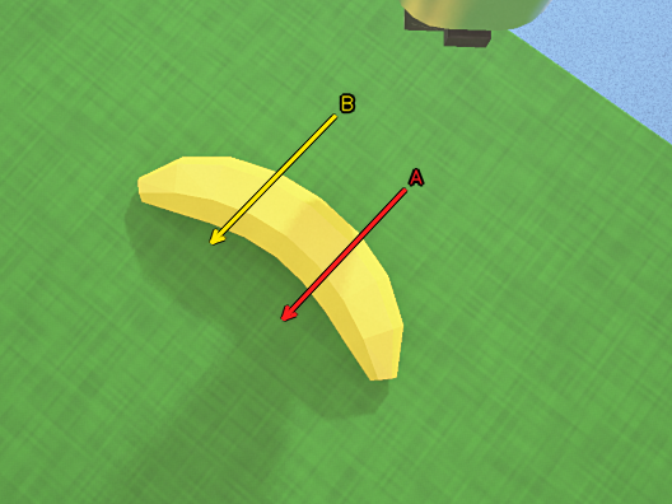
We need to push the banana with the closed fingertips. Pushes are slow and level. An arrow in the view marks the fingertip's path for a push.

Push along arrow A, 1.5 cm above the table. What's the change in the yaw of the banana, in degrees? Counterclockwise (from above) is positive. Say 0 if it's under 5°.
-45
